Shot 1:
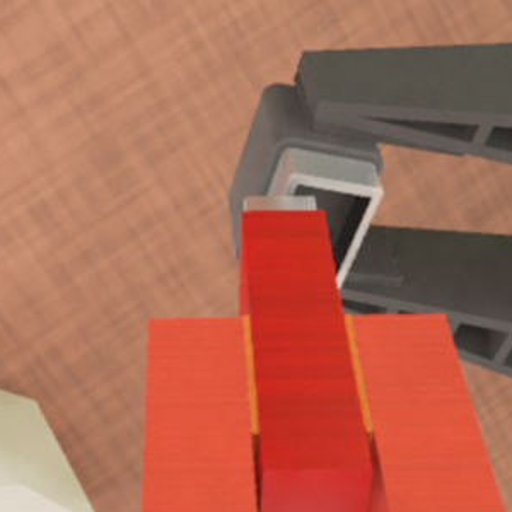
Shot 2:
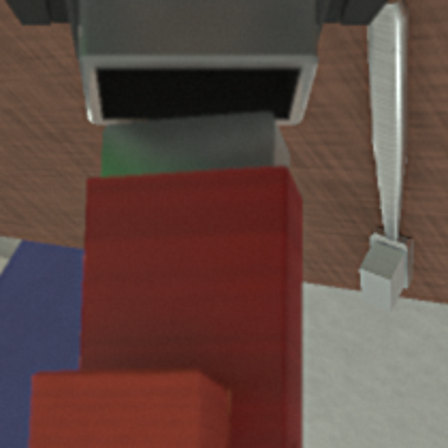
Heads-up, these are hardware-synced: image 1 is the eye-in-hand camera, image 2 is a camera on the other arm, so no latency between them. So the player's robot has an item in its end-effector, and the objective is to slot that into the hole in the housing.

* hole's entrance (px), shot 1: (314, 241)
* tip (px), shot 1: (276, 242)
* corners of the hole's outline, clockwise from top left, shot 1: (297, 183), (373, 197), (329, 294), (258, 283)
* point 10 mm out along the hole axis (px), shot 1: (324, 285)
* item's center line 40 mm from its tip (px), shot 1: (301, 442)
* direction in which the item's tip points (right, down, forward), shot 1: [-0.02, -0.63, 0.77]
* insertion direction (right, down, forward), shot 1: [-0.07, -0.66, 0.75]
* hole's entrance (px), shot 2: (197, 95)
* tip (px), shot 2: (198, 134)
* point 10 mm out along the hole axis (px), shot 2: (197, 189)
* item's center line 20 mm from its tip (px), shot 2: (194, 321)
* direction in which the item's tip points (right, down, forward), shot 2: [0.02, -0.98, 0.19]
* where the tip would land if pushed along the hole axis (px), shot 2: (198, 121)
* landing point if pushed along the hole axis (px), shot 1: (275, 236)

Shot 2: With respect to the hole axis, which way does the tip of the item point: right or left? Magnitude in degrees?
right, 1°

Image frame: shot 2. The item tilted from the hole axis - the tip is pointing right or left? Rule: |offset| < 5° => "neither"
neither

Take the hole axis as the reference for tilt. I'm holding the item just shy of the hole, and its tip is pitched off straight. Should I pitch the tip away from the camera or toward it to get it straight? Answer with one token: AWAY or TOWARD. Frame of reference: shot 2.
AWAY

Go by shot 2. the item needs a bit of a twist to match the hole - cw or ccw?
cw

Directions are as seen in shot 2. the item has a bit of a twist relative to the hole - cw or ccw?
ccw

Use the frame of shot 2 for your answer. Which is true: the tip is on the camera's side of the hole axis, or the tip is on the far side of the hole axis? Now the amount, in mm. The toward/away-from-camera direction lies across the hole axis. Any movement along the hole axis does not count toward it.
far side, 6.2 mm

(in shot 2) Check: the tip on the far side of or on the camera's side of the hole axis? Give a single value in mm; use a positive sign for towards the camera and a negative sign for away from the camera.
-6.2

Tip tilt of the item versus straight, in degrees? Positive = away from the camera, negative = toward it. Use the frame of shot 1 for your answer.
+3°

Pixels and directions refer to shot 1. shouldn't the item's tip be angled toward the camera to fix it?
yes
